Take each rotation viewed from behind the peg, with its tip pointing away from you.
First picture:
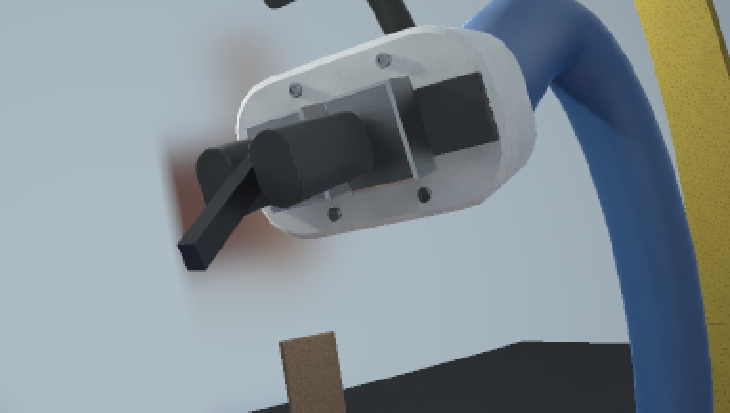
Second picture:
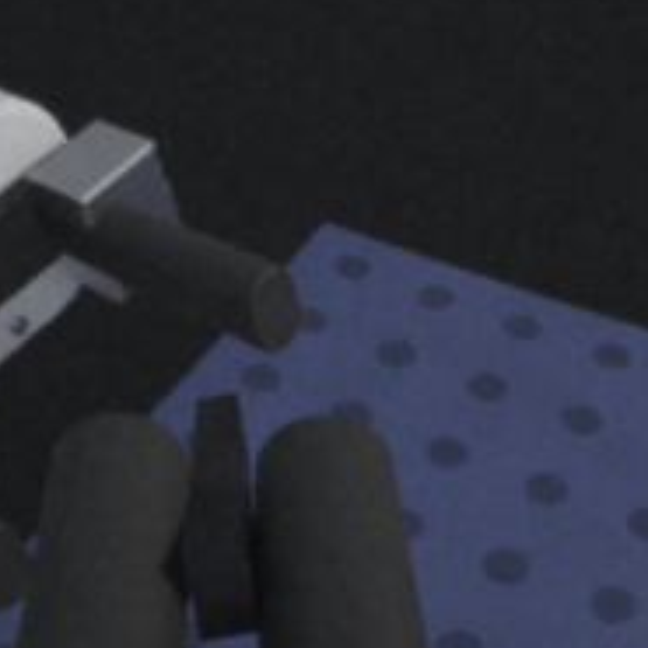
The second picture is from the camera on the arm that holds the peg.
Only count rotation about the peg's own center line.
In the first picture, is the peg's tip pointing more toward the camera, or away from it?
Toward
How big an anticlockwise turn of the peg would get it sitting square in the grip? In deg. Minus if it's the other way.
-11
